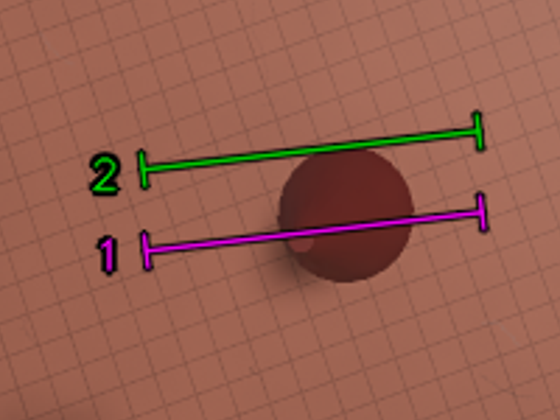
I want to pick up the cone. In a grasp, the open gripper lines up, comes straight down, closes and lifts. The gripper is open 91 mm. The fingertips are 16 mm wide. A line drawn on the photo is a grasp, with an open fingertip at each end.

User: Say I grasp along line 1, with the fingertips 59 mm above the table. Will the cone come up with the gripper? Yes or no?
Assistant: Yes
